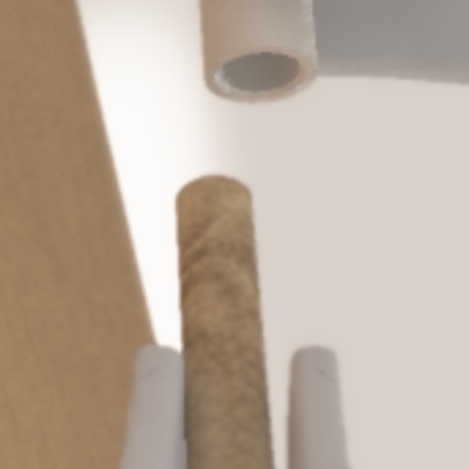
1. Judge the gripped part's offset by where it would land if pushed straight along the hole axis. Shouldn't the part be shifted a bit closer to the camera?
Yes
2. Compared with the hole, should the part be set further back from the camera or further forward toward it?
Further forward
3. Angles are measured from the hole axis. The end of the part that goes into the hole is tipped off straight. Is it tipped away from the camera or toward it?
away
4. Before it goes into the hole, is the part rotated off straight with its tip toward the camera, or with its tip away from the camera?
It's rotated with its tip away from the camera.
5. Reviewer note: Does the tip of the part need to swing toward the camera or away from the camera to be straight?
The tip needs to swing 17° toward the camera.
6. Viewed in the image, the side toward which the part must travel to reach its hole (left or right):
Right
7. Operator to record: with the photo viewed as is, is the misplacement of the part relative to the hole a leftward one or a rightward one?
Leftward
